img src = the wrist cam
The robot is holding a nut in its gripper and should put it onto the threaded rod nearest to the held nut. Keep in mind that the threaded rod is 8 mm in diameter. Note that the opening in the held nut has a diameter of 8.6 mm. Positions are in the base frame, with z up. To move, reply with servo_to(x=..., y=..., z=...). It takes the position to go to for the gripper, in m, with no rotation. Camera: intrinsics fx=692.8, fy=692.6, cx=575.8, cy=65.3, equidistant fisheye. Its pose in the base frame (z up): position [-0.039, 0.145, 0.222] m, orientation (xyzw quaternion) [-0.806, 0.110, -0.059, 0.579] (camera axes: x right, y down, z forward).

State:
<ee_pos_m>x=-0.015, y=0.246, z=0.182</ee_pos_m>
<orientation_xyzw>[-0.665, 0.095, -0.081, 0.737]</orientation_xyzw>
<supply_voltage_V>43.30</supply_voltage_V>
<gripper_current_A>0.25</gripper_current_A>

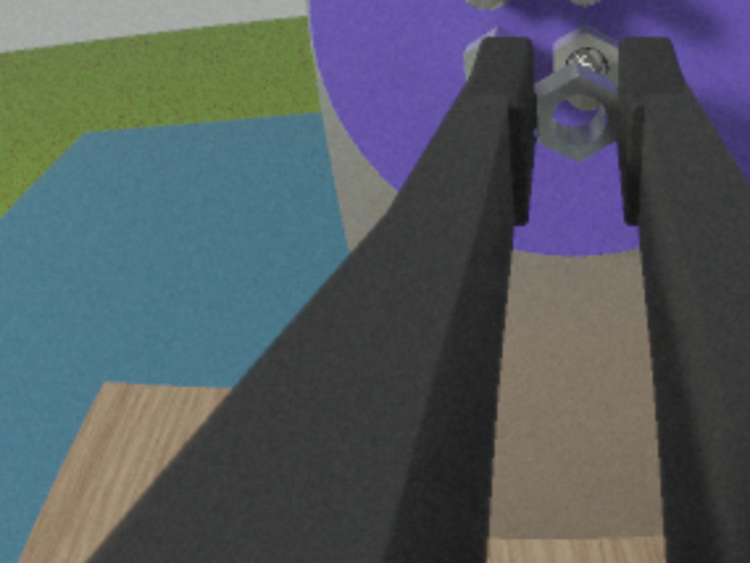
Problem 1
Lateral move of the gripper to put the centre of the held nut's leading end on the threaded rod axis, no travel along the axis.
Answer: servo_to(x=-0.013, y=0.245, z=0.180)
